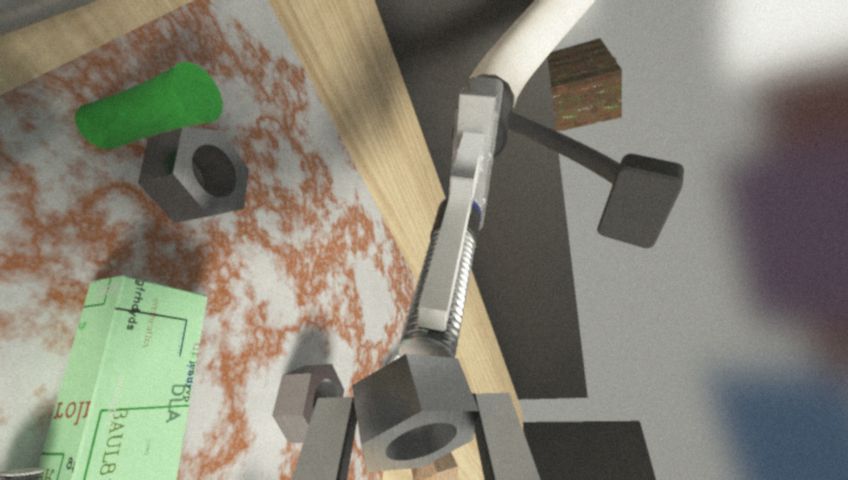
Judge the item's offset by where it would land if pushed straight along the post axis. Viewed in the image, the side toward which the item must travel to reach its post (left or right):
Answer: Right

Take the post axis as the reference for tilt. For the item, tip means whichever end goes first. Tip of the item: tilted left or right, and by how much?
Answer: Left by 27°

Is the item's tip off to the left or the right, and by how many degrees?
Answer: The left, 27°

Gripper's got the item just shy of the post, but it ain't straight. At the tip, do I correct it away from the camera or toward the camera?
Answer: Toward

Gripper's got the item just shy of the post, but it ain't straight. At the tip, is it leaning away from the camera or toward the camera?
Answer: Away
